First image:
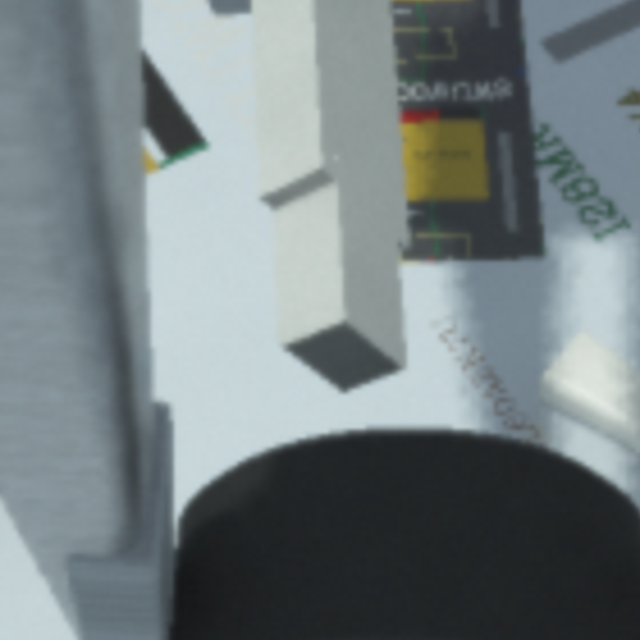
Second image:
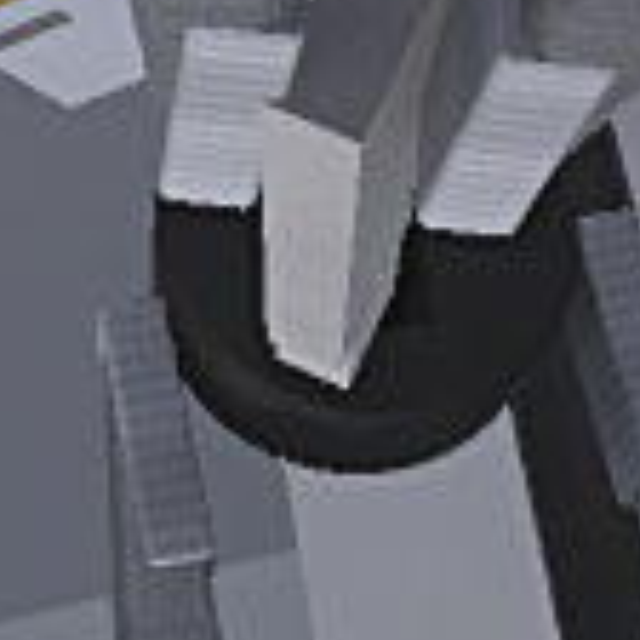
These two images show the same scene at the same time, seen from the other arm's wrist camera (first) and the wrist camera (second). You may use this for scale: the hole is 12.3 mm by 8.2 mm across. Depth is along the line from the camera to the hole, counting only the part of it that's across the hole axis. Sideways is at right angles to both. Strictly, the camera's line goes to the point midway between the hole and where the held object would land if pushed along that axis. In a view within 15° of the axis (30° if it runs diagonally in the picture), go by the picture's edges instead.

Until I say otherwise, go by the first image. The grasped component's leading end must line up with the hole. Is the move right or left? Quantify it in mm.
8.0 mm right
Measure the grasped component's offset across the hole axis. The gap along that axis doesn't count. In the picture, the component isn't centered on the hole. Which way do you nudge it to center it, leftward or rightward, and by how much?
Rightward, 8.0 mm
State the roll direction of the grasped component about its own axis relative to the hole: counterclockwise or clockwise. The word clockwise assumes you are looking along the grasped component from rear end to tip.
Clockwise
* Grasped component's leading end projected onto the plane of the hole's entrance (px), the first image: (339, 463)
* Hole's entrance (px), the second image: (387, 273)
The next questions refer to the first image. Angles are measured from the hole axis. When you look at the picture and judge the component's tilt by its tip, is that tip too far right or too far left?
The tip is too far right.
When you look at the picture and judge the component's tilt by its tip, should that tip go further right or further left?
The tip should go further left.
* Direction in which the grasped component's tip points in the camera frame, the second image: [0.12, 0.39, 0.91]
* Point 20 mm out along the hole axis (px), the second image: (413, 209)
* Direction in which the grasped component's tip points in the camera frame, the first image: [0.01, 0.93, -0.37]
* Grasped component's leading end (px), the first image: (343, 358)
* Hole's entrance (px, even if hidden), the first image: (422, 505)
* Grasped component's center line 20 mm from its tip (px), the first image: (334, 187)
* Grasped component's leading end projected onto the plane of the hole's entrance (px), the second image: (325, 355)
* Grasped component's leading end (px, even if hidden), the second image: (336, 324)
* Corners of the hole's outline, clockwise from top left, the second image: (342, 223), (416, 217), (434, 324), (358, 331)
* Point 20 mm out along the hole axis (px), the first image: (425, 330)
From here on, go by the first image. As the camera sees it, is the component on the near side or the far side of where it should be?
the near side
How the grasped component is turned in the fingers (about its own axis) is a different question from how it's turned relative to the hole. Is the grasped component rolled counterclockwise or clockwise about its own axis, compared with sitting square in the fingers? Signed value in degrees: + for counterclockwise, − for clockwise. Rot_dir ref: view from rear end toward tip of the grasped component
-20
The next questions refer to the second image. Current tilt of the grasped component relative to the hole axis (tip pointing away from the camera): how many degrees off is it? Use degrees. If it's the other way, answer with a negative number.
2
